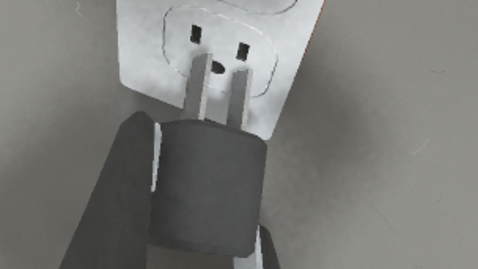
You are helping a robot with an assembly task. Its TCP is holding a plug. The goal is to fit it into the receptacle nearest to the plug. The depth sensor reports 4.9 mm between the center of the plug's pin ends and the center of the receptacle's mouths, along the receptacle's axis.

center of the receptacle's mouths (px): (217, 54)
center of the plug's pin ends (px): (211, 66)
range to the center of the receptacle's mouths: 16.1 cm
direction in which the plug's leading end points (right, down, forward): [0.14, -0.95, 0.27]
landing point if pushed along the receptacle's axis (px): (217, 51)
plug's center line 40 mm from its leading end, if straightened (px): (146, 203)
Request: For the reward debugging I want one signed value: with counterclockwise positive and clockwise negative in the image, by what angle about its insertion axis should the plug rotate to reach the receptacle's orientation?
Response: 35.4°
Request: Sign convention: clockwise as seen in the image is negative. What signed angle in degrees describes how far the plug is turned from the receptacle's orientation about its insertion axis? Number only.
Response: -35.4
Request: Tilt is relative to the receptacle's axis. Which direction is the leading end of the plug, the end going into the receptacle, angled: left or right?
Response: left
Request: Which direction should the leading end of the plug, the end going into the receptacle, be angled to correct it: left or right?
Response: right
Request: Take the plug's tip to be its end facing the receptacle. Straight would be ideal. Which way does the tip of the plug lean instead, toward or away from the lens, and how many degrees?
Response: Toward the lens, 13.5°
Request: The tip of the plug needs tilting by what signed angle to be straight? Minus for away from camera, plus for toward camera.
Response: -13.5°
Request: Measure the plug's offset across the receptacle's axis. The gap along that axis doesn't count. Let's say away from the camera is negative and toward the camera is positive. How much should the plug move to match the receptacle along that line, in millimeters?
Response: -1.3 mm
